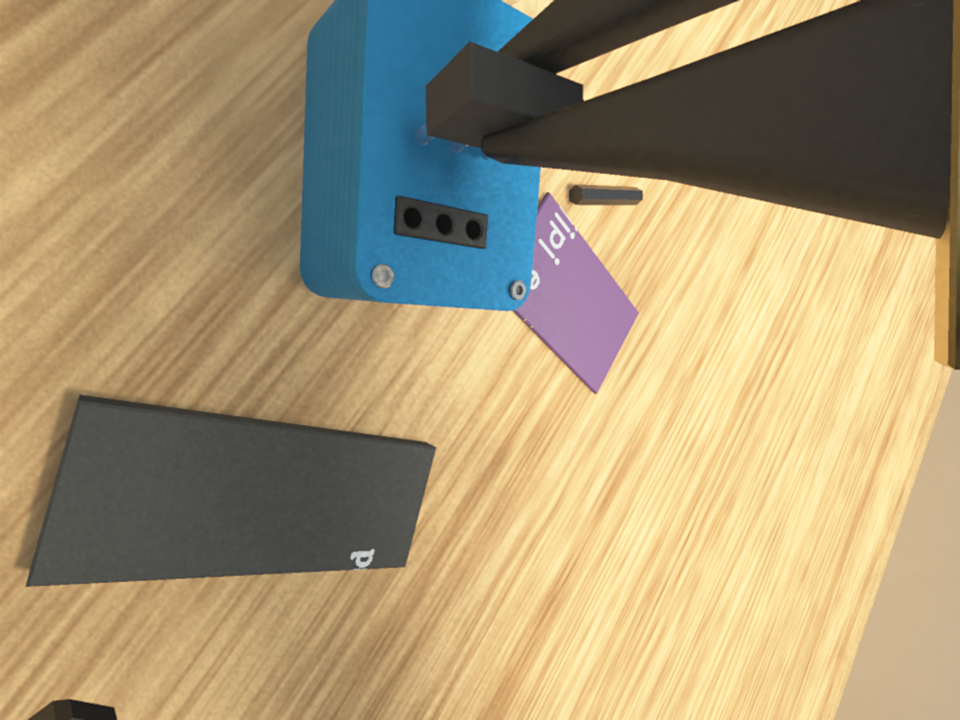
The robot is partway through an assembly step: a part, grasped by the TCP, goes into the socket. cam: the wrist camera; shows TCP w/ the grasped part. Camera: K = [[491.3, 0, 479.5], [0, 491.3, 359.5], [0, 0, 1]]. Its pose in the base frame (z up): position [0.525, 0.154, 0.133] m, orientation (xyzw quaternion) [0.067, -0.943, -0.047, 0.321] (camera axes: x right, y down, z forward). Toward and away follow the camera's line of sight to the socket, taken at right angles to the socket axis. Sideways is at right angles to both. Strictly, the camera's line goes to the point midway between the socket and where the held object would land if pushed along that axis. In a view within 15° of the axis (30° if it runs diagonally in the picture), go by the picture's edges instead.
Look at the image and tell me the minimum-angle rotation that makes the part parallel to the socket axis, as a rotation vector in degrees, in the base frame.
[-7, -5, 0]
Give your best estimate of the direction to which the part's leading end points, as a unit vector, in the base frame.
[-0.08, 0.12, -0.99]
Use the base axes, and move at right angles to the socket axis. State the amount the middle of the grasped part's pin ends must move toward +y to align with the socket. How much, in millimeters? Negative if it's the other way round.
+17
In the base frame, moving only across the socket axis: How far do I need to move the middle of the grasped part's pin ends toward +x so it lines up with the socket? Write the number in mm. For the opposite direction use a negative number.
-1
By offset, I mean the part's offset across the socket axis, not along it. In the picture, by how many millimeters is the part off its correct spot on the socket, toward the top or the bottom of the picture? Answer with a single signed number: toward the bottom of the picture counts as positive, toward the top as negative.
-15 mm
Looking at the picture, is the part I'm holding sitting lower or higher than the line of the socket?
higher
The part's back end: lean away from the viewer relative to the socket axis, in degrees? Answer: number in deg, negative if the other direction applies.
-1
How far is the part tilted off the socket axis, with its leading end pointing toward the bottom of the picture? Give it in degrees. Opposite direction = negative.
+8
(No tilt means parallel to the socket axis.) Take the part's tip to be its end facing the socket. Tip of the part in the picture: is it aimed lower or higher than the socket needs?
lower
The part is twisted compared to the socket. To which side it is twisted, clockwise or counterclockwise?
Counterclockwise
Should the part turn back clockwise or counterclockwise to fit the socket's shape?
clockwise
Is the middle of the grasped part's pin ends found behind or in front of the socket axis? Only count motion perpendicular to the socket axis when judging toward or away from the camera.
behind
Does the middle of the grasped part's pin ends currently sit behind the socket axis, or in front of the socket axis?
behind
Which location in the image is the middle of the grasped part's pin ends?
(454, 145)
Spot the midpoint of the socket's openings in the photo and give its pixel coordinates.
(445, 223)
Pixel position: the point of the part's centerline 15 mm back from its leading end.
(494, 117)
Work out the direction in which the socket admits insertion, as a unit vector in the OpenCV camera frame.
[-0.60, -0.13, 0.79]
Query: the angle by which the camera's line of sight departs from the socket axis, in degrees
34°
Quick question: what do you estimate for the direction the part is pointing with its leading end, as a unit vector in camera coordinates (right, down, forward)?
[-0.55, -0.01, 0.84]
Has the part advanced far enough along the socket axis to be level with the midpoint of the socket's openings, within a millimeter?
yes
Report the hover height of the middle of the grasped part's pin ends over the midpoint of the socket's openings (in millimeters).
1 mm
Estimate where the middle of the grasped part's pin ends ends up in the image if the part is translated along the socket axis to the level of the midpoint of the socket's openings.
(452, 146)
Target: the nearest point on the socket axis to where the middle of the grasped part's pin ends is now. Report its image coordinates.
(447, 223)
